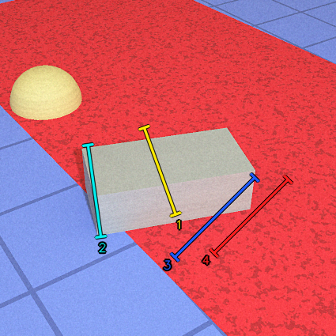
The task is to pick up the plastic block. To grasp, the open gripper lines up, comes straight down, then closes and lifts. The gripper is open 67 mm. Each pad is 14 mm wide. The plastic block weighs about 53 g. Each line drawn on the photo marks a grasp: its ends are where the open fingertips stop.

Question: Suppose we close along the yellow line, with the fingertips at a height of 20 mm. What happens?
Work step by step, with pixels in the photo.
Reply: Open fingertips: [144, 127] and [175, 214]
Way in: clear.
The fingers overlap it by 3 mm from their tips.
Width at the pads: 35 mm
Once gripped, the pads press on it head-on.
Weight: about 53 g
Center of mass: [165, 178], 4 mm horizontally from the middle of where it's gripped
The pads can hold that.
Answer: It's held firmly, and lifts cleanly.
